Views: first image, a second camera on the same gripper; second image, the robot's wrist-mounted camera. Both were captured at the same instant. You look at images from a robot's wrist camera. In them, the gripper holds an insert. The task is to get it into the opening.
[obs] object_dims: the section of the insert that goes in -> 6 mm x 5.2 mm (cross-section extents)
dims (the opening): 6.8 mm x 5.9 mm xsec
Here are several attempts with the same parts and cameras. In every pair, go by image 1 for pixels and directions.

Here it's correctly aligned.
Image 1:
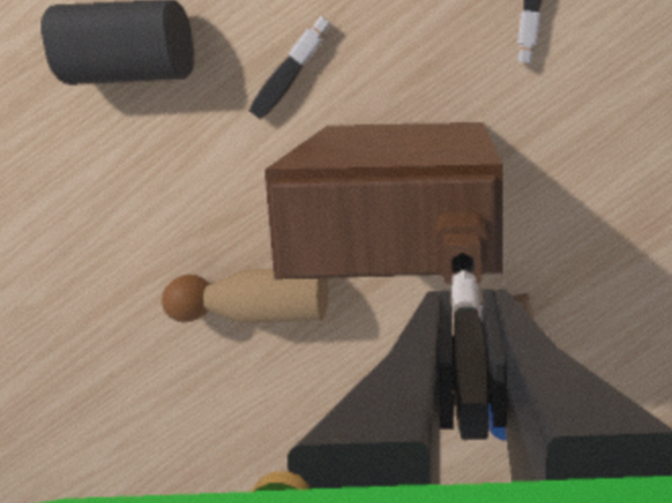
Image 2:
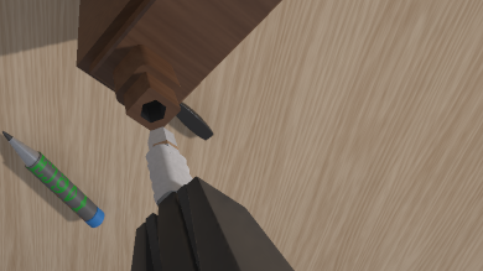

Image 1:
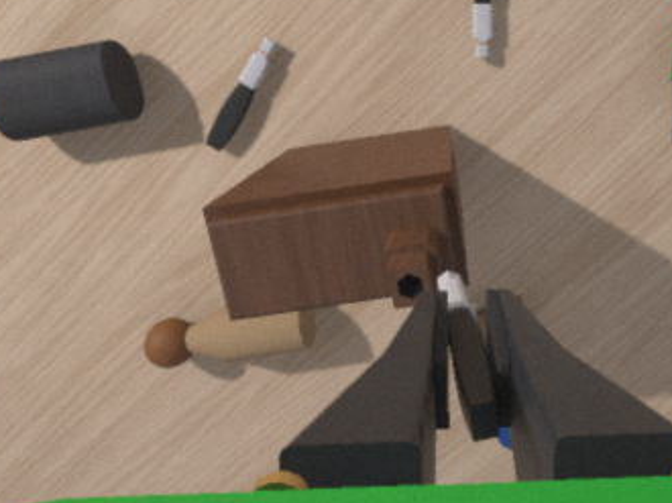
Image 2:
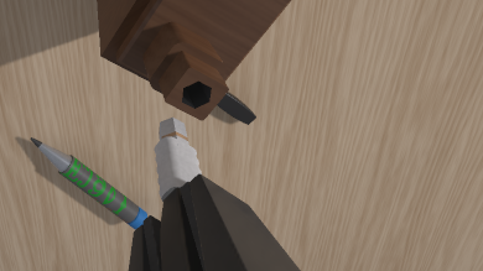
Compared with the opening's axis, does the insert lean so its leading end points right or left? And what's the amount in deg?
Left, 5 deg
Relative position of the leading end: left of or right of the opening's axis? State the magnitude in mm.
Right, 9.0 mm

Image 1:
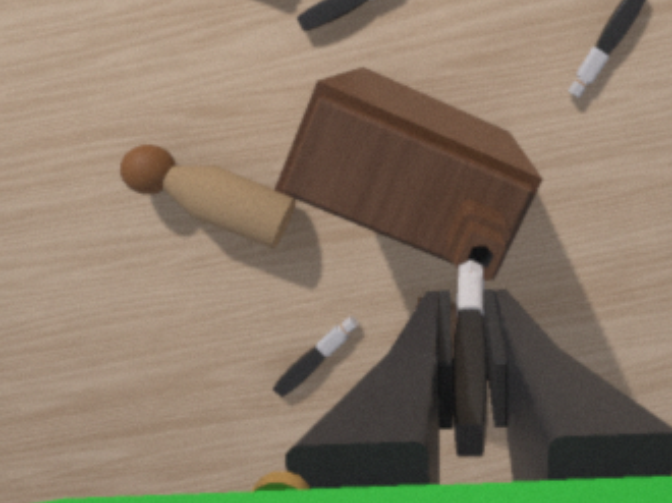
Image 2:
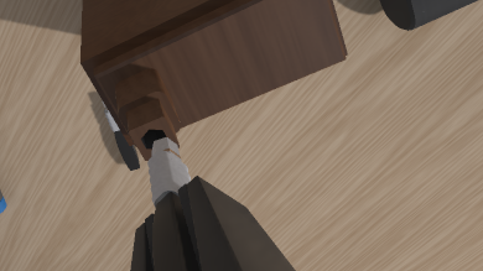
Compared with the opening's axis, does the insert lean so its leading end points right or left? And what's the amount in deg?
Right, 3 deg
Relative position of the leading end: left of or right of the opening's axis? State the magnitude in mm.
Left, 2.7 mm

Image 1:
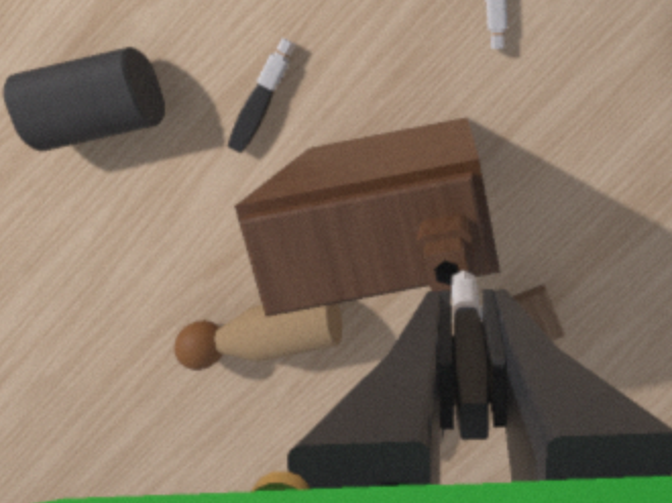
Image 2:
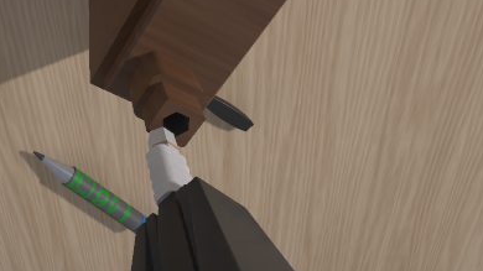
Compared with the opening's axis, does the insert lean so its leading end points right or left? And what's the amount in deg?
0 deg
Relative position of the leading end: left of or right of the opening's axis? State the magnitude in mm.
Right, 3.8 mm

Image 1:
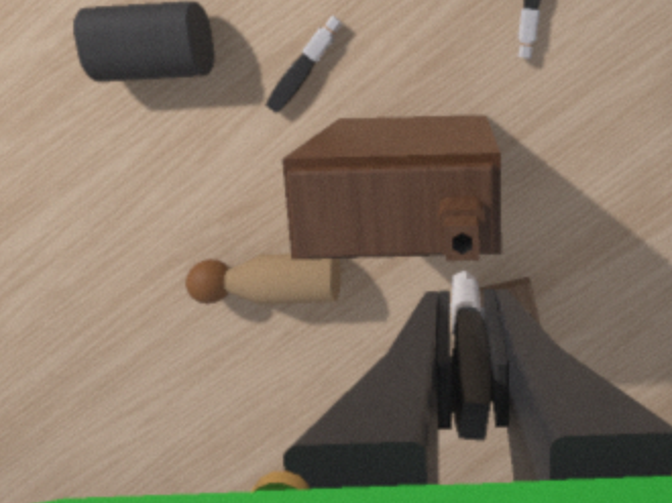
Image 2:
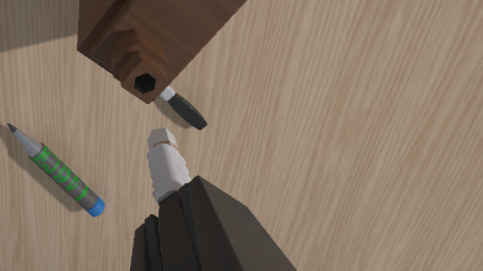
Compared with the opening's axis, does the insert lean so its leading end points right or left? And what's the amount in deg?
Left, 1 deg
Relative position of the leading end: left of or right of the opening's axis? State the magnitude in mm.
Right, 0.1 mm

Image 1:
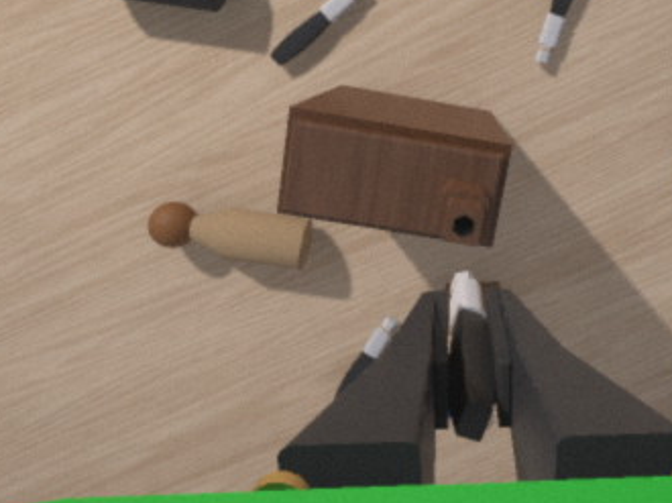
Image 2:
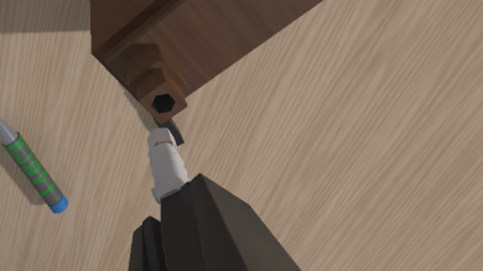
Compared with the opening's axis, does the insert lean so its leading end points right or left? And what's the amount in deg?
0 deg
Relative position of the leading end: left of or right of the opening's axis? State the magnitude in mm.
Left, 1.2 mm
